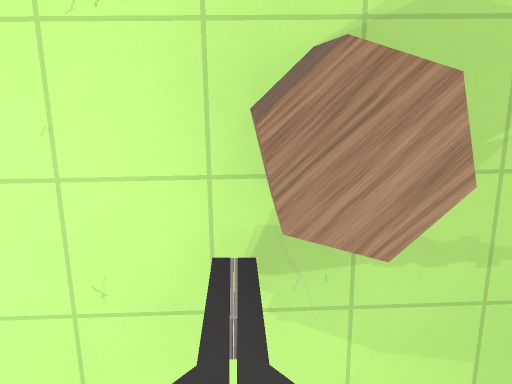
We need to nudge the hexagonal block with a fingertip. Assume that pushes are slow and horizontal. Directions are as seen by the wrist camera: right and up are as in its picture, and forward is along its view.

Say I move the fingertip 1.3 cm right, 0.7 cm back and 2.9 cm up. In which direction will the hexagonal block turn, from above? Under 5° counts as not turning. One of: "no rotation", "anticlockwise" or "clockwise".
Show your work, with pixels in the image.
The push goes from [234, 279] to [279, 177].
In the image, it goes mostly up.
The center of mass is at [347, 142]. Projected to the push's height, it's at [339, 137].
The push's line passes left of the center of mass.
Pushing up, left of the center of mass, turns it clockwise.
Answer: clockwise
